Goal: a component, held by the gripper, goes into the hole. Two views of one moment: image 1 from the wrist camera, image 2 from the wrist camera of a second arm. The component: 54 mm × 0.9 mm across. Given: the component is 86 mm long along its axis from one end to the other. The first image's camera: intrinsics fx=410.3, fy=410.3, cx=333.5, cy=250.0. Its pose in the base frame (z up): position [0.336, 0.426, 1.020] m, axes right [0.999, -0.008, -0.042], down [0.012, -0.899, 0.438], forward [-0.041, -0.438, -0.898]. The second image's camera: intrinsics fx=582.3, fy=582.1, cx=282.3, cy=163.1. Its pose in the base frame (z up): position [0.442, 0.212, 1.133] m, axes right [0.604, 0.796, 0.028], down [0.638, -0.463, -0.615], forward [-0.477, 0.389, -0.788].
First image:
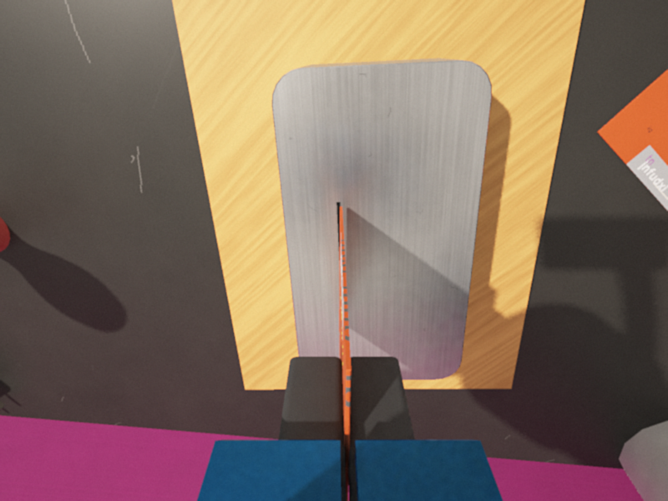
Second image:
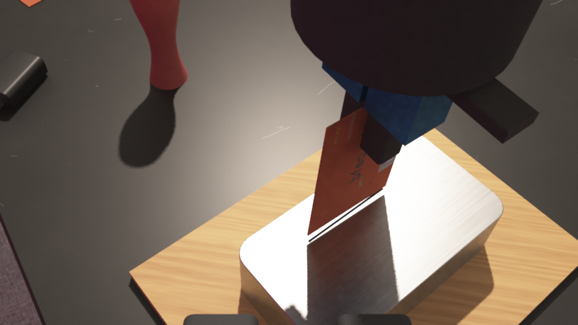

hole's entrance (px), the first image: (341, 266)
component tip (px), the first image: (340, 271)
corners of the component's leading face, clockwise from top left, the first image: (339, 210), (342, 210), (341, 324), (339, 324)
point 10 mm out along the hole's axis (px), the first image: (340, 278)
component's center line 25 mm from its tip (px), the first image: (341, 306)
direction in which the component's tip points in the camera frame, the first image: [0.00, -0.44, 0.90]
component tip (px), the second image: (347, 209)
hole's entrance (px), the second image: (346, 214)
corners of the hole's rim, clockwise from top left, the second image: (308, 239), (380, 188), (382, 190), (310, 241)
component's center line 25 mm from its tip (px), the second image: (354, 183)
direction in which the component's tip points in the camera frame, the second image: [-0.05, 0.59, 0.81]
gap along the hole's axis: 4.1 mm
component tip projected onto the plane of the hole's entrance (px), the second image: (346, 214)
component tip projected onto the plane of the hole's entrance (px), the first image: (340, 266)
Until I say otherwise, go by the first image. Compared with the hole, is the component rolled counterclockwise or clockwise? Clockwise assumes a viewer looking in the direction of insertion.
clockwise
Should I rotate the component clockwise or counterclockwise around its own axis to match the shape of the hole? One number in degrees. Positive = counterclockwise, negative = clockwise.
3
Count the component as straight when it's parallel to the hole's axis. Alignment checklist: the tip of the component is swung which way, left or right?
left
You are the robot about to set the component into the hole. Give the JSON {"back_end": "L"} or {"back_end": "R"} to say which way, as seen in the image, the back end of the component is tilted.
{"back_end": "R"}
